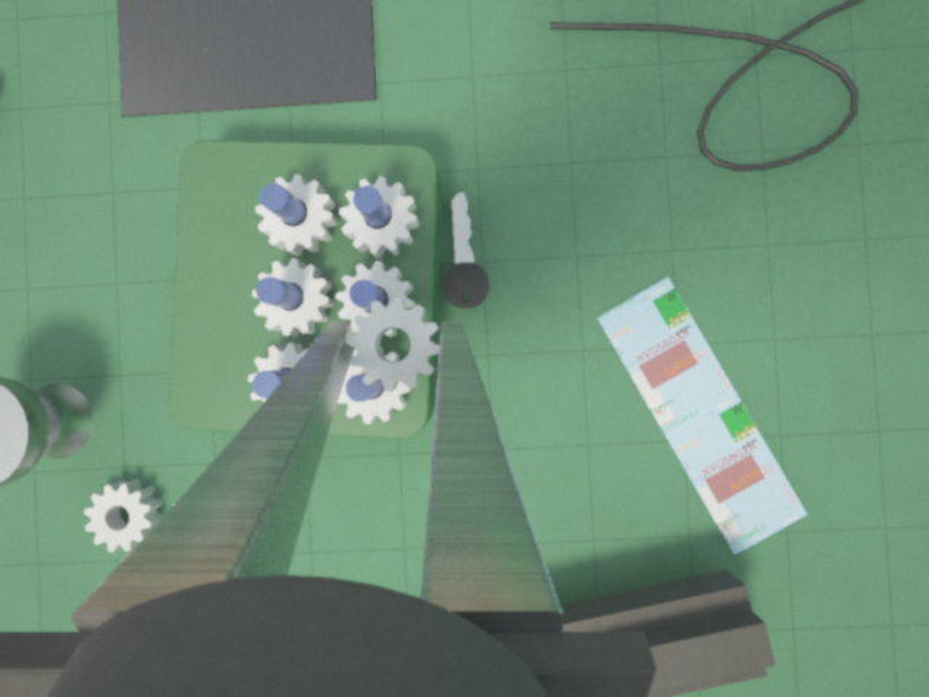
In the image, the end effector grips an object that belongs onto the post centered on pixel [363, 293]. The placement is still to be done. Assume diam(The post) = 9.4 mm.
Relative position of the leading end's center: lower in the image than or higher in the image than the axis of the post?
Lower

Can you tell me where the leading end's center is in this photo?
(396, 344)

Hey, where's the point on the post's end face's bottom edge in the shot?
(363, 307)

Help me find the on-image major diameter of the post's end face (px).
28

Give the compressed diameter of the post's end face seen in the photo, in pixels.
28

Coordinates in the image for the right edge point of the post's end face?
(377, 293)

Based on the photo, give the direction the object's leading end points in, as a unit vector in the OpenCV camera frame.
[0.00, 0.00, 1.00]

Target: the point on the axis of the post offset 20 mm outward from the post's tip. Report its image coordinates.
(348, 285)

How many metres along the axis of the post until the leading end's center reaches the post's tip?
Unclear when looking along the axis: about 0.002 to 0.021 m. A side view would settle it.

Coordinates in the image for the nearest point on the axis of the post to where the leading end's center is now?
(358, 290)
